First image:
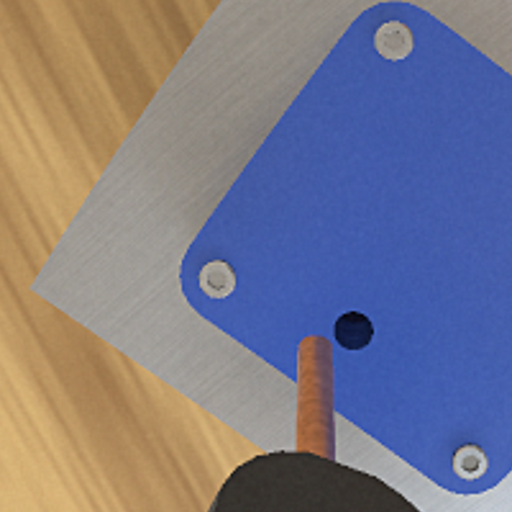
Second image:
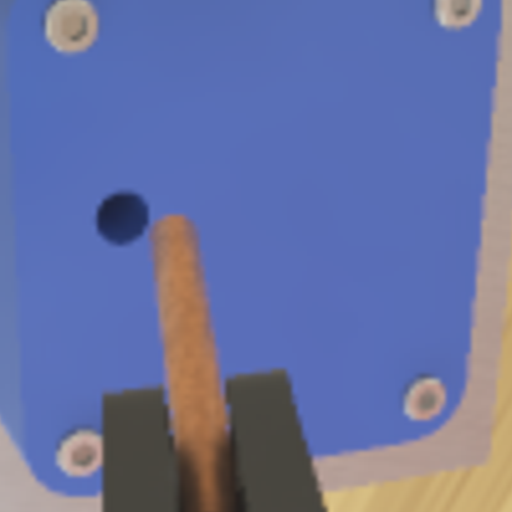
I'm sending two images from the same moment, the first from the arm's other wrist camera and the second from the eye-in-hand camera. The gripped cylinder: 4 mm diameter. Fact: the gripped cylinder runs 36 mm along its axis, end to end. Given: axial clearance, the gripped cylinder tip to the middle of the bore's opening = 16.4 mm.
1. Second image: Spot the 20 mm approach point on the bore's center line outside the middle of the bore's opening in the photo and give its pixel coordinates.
[199, 296]
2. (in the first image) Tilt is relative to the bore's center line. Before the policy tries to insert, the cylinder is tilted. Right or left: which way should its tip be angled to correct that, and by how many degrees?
Right, 3 degrees
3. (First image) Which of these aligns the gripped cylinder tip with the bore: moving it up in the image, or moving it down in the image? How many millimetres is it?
Down, 1.7 mm
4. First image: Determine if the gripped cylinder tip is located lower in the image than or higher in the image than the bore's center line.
Higher
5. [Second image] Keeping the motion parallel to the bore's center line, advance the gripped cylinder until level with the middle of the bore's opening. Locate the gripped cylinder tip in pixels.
[111, 173]
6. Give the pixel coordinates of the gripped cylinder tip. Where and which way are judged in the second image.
[173, 233]
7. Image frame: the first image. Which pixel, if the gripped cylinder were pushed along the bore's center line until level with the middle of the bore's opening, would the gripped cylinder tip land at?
[321, 317]
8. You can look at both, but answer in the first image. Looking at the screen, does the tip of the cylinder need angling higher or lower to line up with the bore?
Lower
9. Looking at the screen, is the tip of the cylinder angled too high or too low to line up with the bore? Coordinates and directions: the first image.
Too high
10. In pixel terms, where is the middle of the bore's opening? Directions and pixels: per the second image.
[122, 218]
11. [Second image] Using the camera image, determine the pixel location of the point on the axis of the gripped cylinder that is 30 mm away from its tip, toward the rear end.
[207, 478]
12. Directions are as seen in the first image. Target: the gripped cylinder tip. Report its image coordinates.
[315, 348]
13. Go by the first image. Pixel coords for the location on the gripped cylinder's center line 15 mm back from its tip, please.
[315, 431]
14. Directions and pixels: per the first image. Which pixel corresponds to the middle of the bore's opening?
[353, 331]
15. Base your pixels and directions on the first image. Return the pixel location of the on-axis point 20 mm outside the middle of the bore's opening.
[350, 371]
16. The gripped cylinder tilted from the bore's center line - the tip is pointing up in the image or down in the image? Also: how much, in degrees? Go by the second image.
Up, 14°
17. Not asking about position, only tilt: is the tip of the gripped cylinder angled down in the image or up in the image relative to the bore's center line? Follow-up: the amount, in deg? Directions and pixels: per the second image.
Up, 14°
